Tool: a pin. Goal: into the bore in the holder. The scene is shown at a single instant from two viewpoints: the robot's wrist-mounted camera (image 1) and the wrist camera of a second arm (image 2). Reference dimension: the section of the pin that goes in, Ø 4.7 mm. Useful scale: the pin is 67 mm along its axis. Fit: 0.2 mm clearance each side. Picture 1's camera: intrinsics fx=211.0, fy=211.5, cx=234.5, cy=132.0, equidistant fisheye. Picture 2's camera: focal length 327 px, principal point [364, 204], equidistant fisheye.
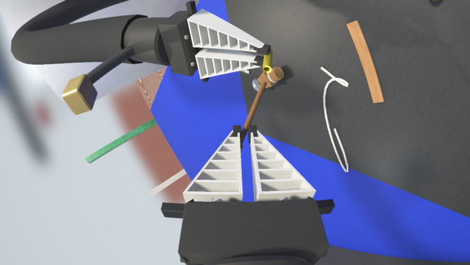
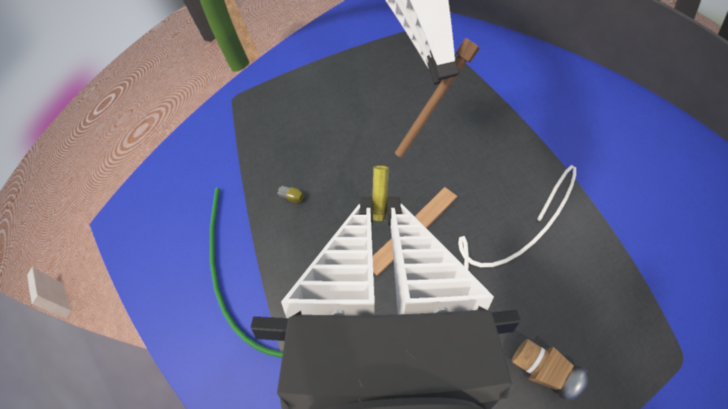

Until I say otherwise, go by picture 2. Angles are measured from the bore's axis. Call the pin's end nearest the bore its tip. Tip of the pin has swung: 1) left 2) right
1

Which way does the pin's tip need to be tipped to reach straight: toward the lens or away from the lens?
Toward the lens, by 15°.

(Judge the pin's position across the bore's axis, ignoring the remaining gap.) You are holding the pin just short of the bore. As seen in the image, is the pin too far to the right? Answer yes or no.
Yes

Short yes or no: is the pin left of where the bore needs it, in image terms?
No
